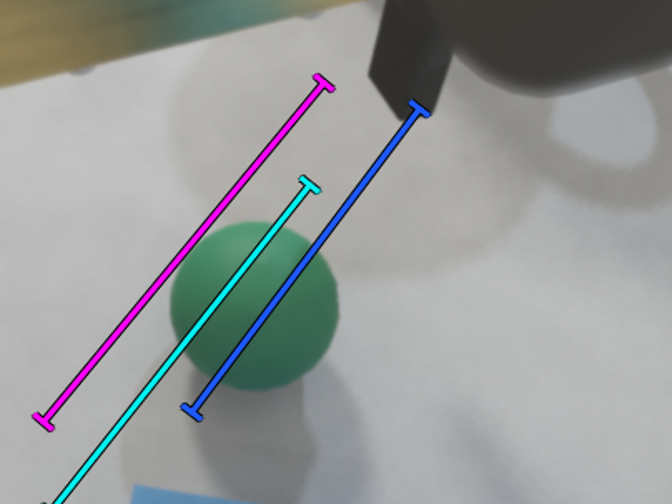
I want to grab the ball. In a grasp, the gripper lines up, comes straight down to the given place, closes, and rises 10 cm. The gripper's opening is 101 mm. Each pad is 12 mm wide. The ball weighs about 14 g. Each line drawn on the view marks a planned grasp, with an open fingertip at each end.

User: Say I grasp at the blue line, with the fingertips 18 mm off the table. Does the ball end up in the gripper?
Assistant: Yes.
